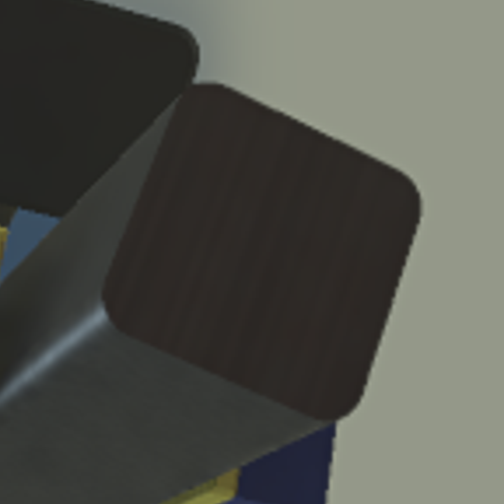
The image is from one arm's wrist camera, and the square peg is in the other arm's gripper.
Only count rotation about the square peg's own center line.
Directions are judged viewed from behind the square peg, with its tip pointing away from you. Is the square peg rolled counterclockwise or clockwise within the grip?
Counterclockwise
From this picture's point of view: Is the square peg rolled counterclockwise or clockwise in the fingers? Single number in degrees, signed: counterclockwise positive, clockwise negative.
-11.0
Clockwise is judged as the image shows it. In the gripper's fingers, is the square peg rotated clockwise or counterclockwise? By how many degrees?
11.0 degrees clockwise
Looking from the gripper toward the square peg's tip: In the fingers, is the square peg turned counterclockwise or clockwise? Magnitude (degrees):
11.0 degrees counterclockwise
